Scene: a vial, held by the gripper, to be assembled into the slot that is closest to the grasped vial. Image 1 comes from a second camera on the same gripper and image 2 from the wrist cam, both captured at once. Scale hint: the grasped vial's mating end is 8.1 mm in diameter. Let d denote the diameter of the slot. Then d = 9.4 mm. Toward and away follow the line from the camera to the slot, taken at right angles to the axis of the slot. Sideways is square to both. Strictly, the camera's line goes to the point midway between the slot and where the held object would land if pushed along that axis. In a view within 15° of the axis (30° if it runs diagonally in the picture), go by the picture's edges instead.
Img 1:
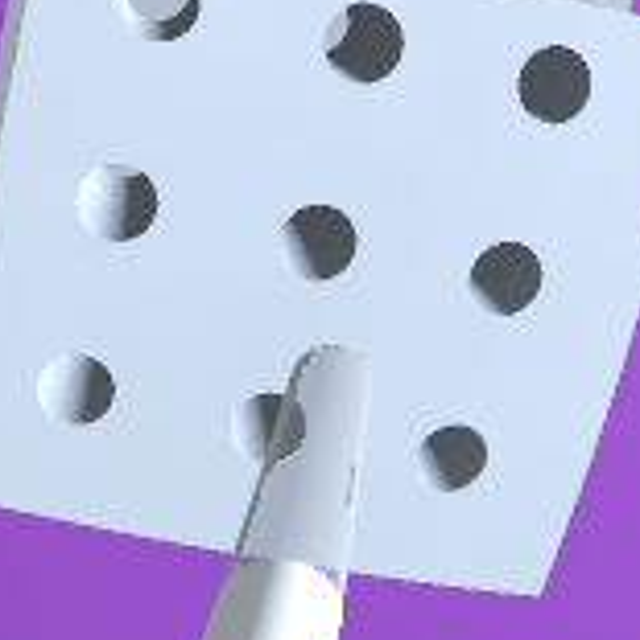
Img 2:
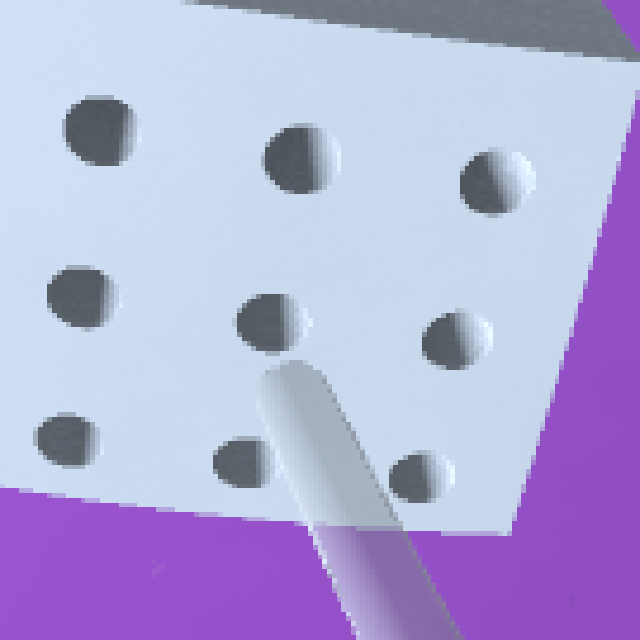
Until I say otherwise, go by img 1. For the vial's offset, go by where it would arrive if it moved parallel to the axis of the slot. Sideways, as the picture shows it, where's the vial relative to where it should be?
Too far left

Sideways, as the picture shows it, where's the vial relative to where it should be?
Too far left

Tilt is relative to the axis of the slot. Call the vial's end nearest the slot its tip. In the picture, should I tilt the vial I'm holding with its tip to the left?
Yes

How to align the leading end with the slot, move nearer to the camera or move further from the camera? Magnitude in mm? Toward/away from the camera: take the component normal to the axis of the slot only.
6.4 mm nearer
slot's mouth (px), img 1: (317,243)
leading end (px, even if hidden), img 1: (331,379)
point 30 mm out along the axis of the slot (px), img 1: (359,322)
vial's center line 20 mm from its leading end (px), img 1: (313,463)
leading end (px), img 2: (289,389)
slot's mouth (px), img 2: (272,323)
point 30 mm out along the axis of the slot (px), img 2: (283,475)
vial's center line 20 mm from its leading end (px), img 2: (343,503)
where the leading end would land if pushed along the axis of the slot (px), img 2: (280,271)
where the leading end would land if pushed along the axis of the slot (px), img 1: (303,306)
